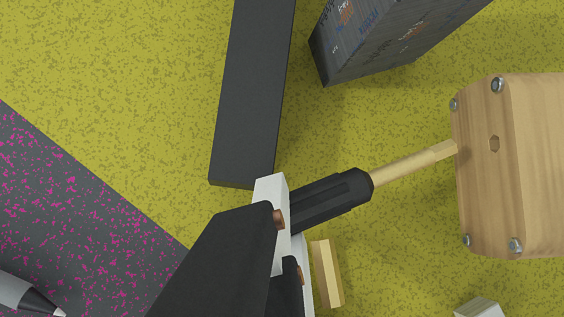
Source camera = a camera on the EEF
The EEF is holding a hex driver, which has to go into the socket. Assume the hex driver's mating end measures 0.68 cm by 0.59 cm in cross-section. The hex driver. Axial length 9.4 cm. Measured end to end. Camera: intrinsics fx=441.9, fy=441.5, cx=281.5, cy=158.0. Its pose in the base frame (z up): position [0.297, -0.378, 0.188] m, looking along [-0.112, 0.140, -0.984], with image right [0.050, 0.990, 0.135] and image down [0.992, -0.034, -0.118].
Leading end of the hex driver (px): (453, 146)
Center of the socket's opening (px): (493, 143)
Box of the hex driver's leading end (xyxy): [448, 139, 458, 152]
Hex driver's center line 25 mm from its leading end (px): (394, 170)
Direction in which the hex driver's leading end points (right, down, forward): [0.92, -0.36, 0.16]
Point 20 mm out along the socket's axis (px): (443, 145)
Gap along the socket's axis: 14 mm
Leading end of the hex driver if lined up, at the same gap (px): (458, 144)
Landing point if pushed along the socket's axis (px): (488, 144)
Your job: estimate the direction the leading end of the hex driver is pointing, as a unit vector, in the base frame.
[-0.33, 0.94, 0.01]
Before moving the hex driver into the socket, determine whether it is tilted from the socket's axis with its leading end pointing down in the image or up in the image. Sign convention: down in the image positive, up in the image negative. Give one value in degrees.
-19
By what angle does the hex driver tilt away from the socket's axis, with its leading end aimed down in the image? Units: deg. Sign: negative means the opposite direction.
-19
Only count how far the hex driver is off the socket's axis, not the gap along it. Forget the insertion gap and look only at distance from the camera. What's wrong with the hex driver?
Too far from the camera.
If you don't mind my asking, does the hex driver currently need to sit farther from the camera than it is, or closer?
closer
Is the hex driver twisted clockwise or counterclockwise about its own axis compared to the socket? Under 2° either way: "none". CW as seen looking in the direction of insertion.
Clockwise
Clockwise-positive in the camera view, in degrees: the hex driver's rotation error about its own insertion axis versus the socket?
24°
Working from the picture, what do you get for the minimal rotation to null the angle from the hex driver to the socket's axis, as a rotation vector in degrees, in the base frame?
[-1, 0, -19]
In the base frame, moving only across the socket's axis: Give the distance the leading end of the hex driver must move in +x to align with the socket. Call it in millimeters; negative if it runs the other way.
0
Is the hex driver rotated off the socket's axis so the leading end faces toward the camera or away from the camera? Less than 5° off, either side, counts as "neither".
neither
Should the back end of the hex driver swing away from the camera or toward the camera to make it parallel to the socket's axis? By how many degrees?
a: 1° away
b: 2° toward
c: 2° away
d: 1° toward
c
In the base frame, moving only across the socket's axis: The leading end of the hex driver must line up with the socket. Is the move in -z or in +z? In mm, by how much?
+z, 3 mm
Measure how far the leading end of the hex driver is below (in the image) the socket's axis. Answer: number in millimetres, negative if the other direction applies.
0
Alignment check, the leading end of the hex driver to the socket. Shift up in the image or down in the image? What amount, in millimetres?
0 mm
